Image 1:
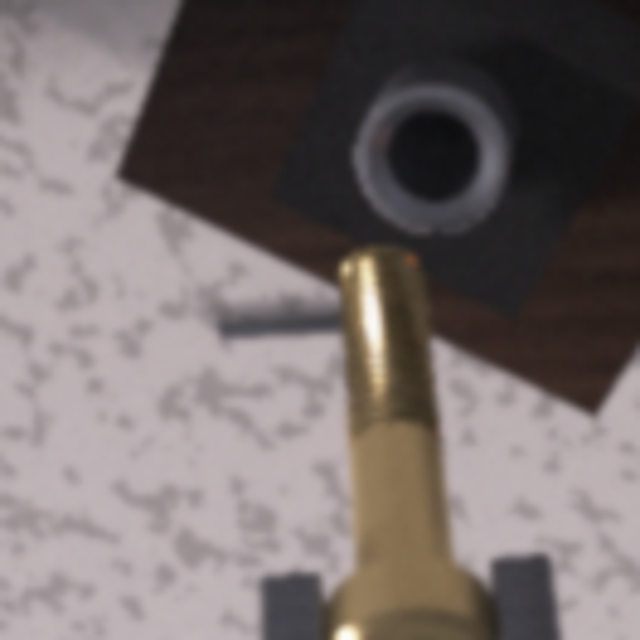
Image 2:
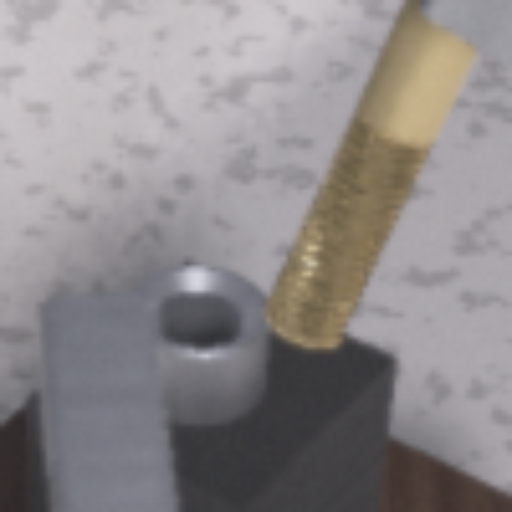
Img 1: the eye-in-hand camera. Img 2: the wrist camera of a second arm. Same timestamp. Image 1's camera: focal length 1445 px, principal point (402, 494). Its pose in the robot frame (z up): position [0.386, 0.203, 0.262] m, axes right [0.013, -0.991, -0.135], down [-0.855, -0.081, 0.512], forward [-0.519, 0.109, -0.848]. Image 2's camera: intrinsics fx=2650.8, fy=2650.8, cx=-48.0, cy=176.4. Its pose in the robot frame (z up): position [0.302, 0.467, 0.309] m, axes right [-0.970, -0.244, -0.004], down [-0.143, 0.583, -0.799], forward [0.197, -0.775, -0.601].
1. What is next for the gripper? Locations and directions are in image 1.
Tilt the gripped screw's tail end 16 degrees left and 12 degrees closer to the camera, pivoting on its tip. Move the gripped screw 0.6 mm right and 13.7 mm closer to the camera. Then slide it straight in.
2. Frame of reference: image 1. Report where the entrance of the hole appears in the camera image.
(432, 161)
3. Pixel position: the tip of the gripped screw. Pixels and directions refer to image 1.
(382, 278)
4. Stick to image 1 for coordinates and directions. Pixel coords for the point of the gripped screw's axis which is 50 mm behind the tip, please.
(409, 622)
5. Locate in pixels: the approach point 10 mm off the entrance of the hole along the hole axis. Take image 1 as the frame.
(420, 191)
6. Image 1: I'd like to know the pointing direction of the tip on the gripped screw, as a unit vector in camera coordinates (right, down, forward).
[-0.06, -0.73, 0.68]
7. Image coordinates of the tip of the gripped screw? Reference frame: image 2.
(301, 325)
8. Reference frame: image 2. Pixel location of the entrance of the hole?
(199, 307)
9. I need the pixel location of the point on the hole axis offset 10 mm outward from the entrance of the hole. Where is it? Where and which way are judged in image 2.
(204, 242)
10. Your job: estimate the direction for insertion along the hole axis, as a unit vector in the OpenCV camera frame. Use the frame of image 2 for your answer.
[0.00, 0.80, 0.60]
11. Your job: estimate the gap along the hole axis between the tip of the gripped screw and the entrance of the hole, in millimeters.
3.9 mm
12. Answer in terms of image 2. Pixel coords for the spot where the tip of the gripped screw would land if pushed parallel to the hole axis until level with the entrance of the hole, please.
(299, 350)
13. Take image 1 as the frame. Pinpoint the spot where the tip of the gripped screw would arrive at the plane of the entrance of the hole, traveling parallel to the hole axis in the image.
(387, 265)
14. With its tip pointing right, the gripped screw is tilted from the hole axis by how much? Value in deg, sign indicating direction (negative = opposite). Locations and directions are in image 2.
-17
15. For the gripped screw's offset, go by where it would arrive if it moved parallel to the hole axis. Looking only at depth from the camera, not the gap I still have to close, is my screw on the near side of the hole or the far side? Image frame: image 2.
It's on the near side.
